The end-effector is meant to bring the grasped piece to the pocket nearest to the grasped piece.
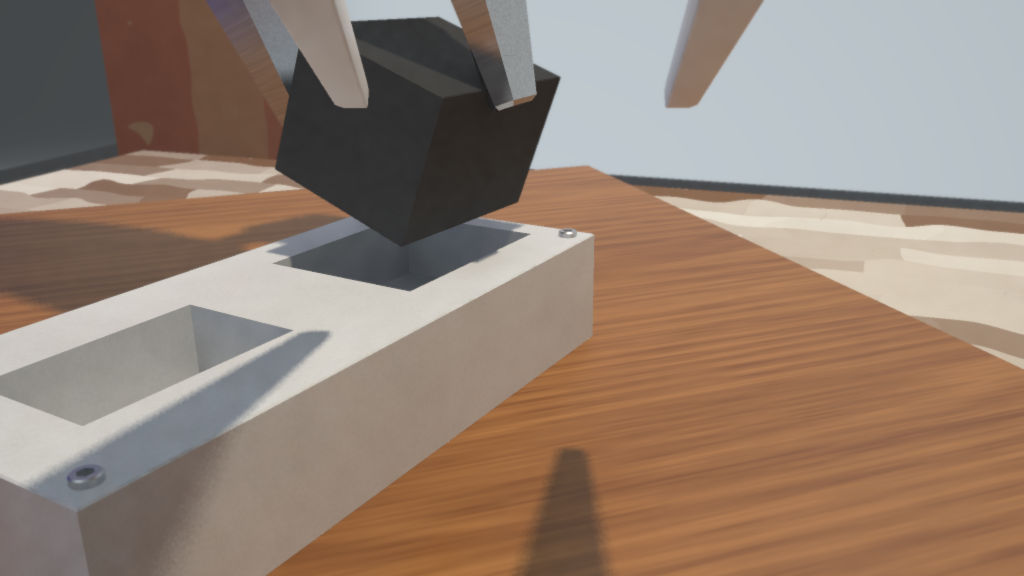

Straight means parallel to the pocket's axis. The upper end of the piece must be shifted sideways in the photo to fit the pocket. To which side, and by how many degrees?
Left, 17°
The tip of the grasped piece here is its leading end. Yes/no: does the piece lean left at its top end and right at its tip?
no
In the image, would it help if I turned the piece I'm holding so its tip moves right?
Yes
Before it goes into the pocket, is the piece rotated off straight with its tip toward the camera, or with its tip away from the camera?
It's rotated with its tip away from the camera.
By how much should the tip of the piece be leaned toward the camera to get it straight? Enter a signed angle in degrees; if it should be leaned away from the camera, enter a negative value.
12°
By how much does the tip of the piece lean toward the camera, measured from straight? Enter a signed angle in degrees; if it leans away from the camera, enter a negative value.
-12°
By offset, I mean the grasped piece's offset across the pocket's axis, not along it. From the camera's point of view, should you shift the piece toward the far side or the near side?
The near side
